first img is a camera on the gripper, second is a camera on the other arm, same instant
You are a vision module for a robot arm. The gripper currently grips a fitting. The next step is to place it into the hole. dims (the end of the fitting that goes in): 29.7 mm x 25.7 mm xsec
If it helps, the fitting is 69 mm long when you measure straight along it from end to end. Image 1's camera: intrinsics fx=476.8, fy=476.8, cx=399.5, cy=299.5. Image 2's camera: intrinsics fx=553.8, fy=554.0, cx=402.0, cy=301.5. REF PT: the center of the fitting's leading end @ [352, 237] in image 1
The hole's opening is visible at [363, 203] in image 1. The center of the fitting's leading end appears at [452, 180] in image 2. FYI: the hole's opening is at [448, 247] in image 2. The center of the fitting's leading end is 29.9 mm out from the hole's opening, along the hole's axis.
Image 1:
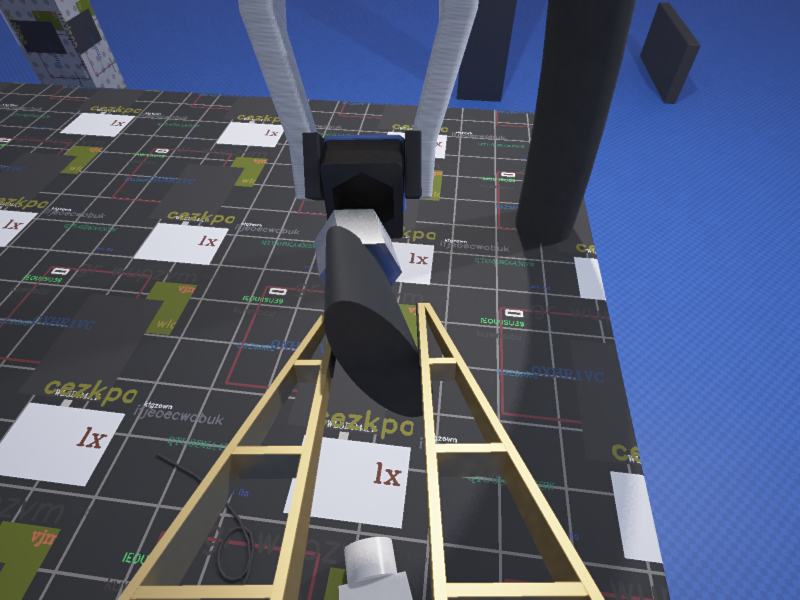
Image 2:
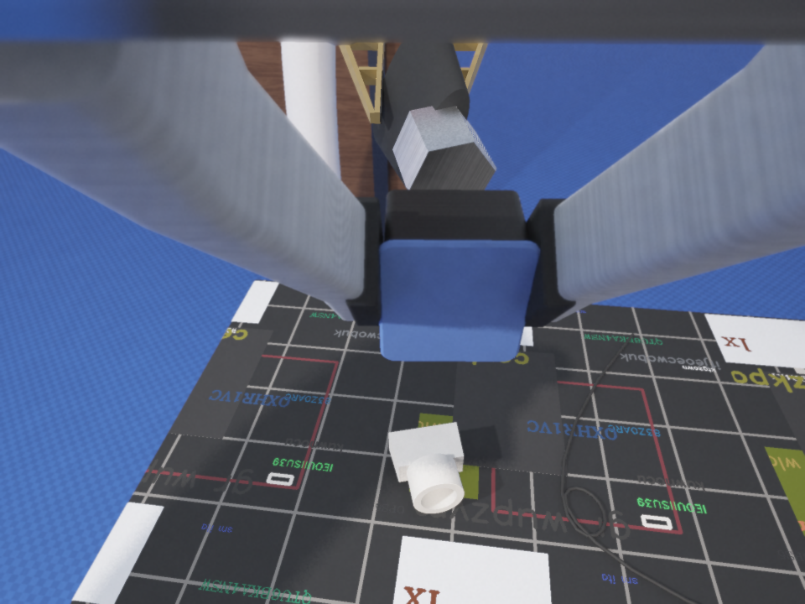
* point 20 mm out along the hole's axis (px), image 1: [361, 229]
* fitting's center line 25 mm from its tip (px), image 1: [361, 275]
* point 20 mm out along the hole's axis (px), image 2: [445, 206]
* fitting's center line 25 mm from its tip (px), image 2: [433, 139]
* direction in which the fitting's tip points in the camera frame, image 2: [0.20, 0.71, -0.67]
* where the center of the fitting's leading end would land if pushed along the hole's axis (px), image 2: [459, 238]
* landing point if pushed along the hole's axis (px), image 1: [357, 197]
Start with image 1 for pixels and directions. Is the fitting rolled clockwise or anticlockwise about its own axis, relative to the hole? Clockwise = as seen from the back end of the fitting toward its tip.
anticlockwise
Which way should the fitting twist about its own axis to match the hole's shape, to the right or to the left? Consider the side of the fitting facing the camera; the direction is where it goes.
right
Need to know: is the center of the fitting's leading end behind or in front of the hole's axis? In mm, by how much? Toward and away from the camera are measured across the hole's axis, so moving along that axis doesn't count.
3 mm in front
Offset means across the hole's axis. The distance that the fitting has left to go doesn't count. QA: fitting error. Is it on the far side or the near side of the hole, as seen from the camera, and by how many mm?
Near side, 3 mm
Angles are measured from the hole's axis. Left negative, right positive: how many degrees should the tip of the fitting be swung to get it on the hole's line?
11.4°
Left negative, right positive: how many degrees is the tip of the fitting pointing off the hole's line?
-11.4°
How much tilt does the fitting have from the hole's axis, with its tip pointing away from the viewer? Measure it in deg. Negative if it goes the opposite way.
+4.0
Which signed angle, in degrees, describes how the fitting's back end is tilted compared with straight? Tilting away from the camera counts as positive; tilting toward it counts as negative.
-4.0°
